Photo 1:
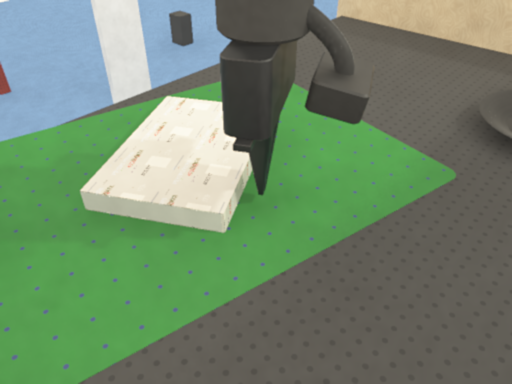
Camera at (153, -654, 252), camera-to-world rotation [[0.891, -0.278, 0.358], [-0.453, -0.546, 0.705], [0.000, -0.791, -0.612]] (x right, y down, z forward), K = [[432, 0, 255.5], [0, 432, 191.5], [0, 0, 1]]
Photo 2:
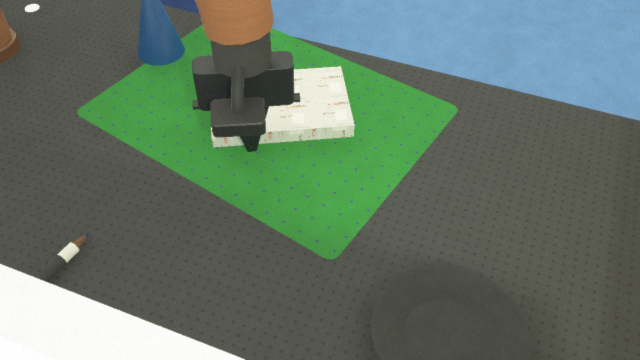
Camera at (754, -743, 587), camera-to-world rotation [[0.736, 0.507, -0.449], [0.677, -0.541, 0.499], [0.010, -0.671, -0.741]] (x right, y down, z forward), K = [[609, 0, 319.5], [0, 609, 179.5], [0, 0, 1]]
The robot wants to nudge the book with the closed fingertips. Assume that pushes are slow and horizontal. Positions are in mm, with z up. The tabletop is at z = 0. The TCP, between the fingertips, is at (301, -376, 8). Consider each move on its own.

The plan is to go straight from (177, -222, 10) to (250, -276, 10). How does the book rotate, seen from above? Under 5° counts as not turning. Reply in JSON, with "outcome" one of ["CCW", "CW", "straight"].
{"outcome": "straight"}

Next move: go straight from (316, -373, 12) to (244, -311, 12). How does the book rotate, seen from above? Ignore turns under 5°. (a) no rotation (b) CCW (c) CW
c

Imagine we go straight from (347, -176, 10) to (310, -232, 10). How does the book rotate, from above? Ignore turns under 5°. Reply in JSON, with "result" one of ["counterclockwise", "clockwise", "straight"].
{"result": "straight"}

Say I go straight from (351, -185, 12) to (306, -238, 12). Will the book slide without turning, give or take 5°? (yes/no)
yes

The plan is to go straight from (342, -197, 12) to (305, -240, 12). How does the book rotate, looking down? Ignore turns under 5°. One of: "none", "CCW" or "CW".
none

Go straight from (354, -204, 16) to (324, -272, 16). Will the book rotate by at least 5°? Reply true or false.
true

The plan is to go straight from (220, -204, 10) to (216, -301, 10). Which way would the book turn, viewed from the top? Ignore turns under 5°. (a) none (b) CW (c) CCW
c

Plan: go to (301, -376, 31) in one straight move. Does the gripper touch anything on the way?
No.

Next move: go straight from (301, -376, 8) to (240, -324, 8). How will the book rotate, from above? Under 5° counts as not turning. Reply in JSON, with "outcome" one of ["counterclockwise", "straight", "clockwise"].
{"outcome": "clockwise"}

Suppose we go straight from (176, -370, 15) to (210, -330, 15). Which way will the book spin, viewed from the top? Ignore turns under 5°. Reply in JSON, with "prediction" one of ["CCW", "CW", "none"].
{"prediction": "none"}

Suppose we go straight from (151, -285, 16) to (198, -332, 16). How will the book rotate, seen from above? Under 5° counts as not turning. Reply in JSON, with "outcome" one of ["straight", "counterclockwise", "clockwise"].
{"outcome": "counterclockwise"}

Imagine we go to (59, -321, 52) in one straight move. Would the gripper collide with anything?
Yes.

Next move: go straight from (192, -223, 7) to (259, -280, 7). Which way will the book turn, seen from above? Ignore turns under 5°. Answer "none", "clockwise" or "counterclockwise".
none
